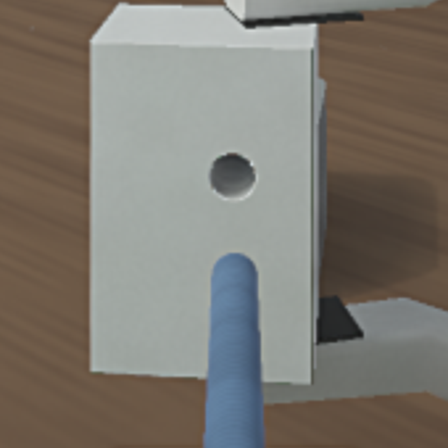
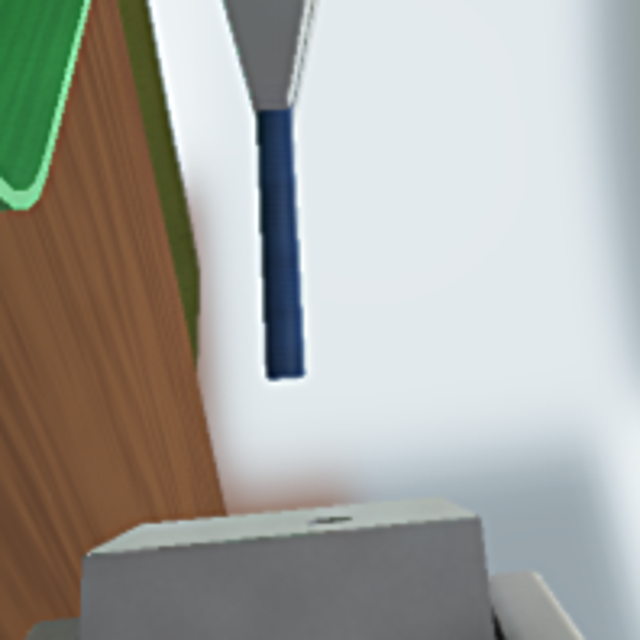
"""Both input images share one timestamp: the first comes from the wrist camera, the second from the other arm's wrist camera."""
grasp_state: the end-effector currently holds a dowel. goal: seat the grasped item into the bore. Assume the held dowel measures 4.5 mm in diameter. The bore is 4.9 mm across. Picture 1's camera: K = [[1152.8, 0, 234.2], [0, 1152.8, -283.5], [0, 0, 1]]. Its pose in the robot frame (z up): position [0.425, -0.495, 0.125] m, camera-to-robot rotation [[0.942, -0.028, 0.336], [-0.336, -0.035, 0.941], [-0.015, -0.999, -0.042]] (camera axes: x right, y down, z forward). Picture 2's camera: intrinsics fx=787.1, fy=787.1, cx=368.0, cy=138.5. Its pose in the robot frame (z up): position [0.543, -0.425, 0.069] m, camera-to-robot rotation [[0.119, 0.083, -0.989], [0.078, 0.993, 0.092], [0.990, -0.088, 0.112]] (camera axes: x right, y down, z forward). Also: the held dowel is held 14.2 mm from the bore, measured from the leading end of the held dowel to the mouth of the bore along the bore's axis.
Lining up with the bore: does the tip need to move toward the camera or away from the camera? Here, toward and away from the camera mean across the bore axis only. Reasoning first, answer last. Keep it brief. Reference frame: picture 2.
Picture 2: tip at (285, 379), bore at (327, 520)
Picture 1: tip at (234, 274), bore at (232, 177)
Let g be the gap along the axis, d the offset away from picture 2's camera, and s the offset to the right in picture 2
s ≈ -3.6 mm
In picture 2 it looks 13.9 mm out along the axis: 1.0 g + 0.1 d = 13.9
In picture 1 it looks 2.4 mm across the axis (right is positive): -0.97 d - 0.25 s = 2.4
Solving: g = 14.1 mm, d = -1.5 mm
Answer: away
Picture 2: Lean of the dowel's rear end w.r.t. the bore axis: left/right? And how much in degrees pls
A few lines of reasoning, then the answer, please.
Tip at (285, 379)
20 mm back along its center line: (277, 195)
If it were straight, that would be at (278, 199)
The difference has a component of 0.3 px right
At about 8.8 px/mm, that's 0.3 / 8.8 = 0.0 mm
Its rear end leans asin(0.0 / 20) = 0° that way
Answer: 0 deg
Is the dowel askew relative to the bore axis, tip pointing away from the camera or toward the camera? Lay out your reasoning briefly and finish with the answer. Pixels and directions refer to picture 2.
If it were straight, the dowel would be seen about 94° from end-on
It's seen about 88° from end-on
Its rear end leans 94 - 88 = 6° toward the camera, so its tip points away from the camera
Answer: away
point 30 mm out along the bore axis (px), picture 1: (196, 322)
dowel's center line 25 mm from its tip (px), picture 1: (234, 436)
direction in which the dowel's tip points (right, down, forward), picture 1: [0.00, 0.00, 1.00]
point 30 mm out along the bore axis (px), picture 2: (311, 235)
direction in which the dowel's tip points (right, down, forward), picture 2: [0.07, 0.97, -0.25]
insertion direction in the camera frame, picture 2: [0.08, 0.94, -0.34]
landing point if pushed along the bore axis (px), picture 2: (291, 525)
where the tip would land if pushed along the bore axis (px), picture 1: (247, 210)
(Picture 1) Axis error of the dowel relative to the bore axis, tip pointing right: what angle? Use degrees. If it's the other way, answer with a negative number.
-5
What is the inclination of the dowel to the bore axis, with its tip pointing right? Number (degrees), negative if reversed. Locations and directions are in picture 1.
-5
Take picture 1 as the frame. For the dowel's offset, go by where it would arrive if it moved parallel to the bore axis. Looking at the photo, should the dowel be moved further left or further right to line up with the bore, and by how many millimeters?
Further left, 2.4 mm
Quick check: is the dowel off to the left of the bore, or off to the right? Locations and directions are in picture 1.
It's off to the right.
